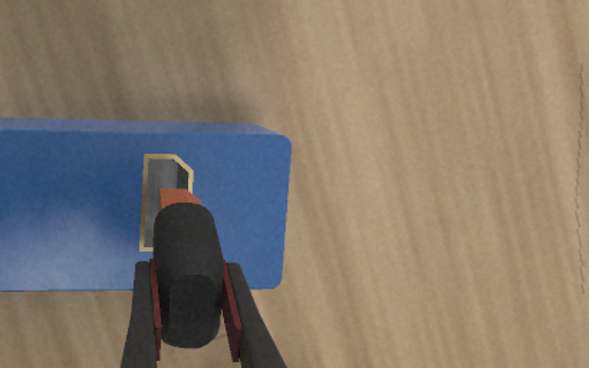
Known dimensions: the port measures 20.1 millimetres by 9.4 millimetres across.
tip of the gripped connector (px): [179, 231]
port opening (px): [166, 203]
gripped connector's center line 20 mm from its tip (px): [186, 278]
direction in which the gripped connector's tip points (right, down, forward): [0.01, -0.34, 0.94]
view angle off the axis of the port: 18°
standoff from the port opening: 12.8 mm
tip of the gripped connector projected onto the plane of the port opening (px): [165, 217]
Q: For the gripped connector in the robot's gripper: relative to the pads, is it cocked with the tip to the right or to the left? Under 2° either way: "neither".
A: neither
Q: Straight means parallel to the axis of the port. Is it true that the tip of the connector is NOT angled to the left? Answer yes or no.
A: yes
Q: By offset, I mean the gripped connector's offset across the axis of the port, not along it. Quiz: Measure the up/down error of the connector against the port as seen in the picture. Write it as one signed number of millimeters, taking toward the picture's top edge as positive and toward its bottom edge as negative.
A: -3.2 mm
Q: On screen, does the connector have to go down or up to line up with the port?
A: Up
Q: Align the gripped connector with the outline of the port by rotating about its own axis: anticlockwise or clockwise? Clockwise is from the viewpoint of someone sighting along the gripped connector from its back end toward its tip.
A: clockwise
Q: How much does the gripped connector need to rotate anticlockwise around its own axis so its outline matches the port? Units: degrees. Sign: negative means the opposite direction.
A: -3
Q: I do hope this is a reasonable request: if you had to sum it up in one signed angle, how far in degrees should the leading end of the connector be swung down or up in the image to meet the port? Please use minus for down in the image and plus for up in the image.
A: -11°
